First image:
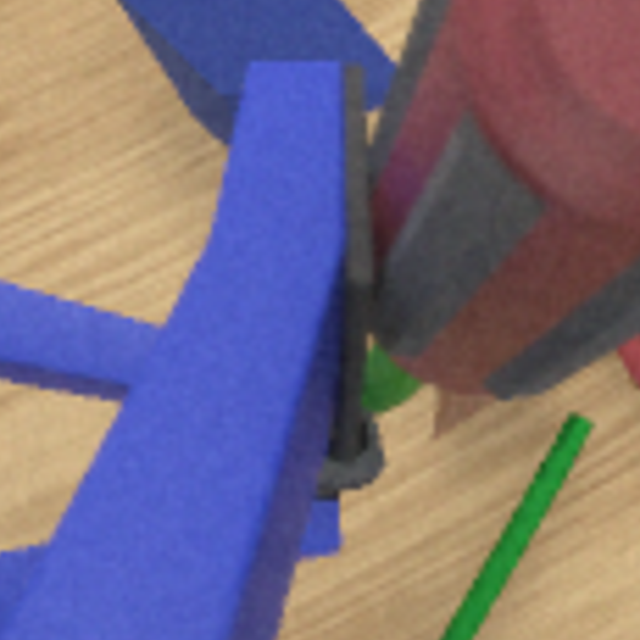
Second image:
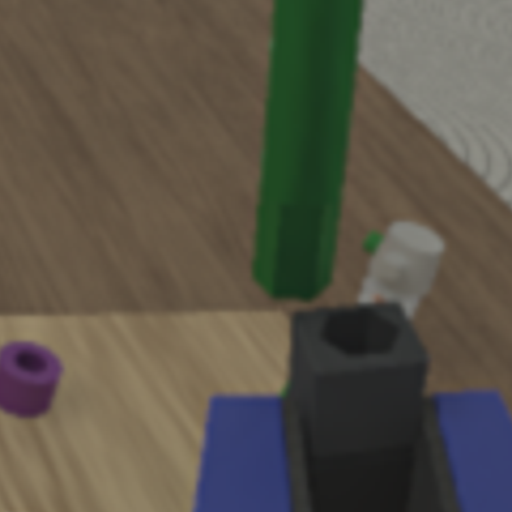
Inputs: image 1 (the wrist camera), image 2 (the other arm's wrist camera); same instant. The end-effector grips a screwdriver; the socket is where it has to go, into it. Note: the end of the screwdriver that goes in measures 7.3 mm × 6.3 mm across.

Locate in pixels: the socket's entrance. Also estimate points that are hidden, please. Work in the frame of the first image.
(341, 436)
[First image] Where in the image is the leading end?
(379, 387)
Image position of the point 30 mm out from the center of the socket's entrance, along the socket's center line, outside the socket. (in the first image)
(360, 400)
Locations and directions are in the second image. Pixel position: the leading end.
(291, 284)
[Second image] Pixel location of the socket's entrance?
(359, 332)
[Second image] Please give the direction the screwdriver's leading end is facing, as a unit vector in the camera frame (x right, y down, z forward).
[-0.04, 0.88, 0.47]
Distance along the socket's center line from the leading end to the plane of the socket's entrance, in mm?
2 mm
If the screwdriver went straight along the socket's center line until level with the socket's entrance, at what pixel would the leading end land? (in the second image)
(290, 301)
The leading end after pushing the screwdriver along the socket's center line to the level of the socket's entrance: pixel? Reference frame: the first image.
(378, 390)
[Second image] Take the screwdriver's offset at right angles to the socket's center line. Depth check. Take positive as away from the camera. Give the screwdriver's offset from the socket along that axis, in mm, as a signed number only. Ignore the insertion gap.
+4
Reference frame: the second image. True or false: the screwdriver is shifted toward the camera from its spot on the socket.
False
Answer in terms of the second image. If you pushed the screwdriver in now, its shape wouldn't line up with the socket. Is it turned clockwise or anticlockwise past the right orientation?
It's turned clockwise past it.
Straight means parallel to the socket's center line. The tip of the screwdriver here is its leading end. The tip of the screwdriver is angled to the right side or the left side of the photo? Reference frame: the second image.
It is angled to the left side.
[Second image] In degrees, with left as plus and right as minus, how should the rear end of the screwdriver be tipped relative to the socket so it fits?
+2°
